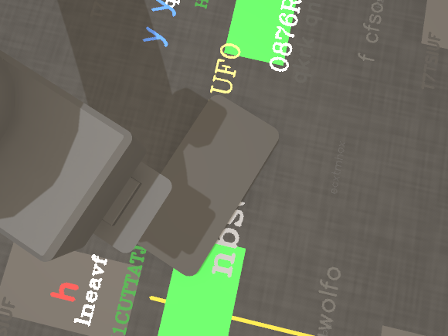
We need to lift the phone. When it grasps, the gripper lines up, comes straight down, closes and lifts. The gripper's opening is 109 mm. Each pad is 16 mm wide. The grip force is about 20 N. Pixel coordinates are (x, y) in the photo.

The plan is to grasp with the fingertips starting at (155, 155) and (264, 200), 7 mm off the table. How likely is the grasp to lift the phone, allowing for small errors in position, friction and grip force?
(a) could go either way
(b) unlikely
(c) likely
a
